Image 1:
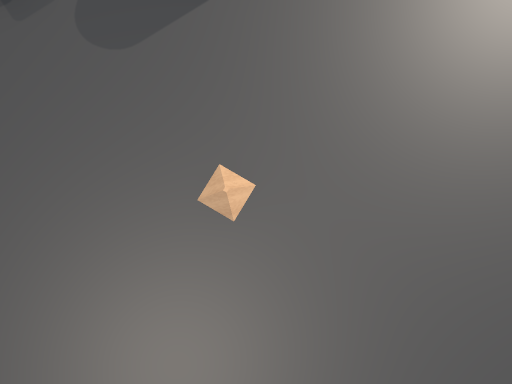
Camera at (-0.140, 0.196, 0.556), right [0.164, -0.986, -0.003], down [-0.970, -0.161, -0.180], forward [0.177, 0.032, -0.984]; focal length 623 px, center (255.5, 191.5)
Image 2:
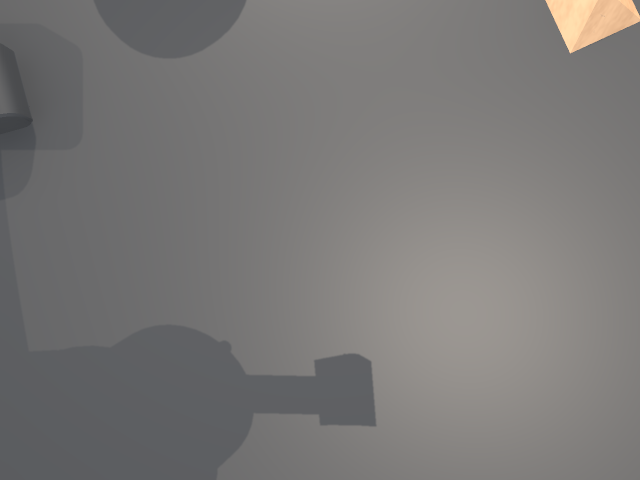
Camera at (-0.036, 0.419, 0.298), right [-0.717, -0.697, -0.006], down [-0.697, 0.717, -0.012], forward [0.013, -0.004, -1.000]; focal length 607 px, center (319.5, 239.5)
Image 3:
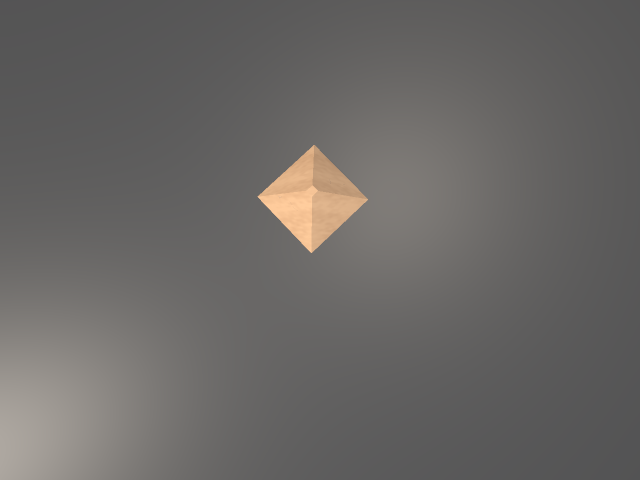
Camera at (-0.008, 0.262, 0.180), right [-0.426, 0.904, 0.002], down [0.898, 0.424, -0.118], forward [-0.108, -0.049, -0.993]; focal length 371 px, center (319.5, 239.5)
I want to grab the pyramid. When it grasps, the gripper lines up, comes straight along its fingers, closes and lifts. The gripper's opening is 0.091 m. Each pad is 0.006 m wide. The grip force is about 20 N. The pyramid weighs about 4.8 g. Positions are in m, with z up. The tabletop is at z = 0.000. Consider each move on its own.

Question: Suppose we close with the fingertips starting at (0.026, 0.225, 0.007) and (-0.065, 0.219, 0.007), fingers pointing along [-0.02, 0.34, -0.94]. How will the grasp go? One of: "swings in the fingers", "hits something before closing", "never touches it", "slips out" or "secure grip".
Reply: never touches it

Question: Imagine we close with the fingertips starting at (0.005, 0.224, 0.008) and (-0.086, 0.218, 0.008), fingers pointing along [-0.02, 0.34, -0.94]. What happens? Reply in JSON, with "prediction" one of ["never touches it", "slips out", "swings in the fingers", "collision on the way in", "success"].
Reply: {"prediction": "never touches it"}
